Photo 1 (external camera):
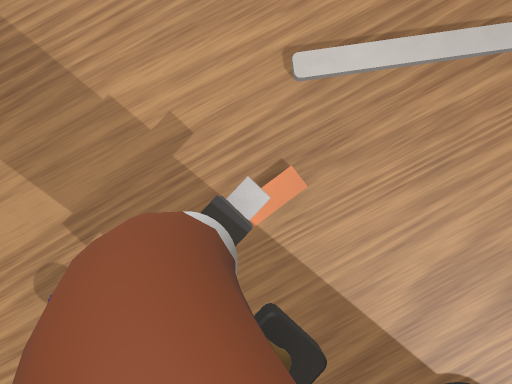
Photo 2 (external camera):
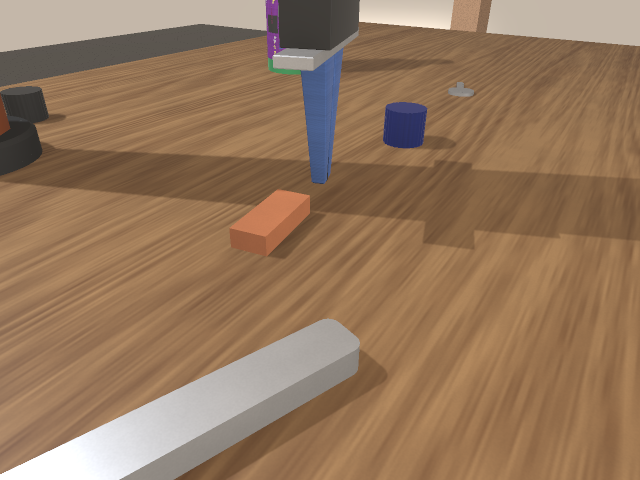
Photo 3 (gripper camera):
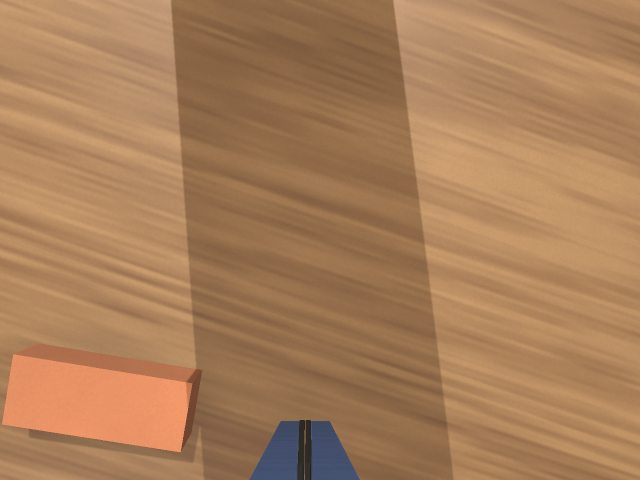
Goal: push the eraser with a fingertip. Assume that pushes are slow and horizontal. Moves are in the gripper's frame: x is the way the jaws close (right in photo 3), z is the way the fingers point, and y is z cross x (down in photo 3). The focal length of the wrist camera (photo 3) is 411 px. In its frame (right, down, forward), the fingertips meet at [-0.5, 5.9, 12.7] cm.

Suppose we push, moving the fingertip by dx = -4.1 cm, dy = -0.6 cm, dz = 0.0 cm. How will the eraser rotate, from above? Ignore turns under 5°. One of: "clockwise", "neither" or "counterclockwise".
neither

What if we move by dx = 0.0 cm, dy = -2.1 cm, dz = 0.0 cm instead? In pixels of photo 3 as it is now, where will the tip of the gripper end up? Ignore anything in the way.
[305, 363]
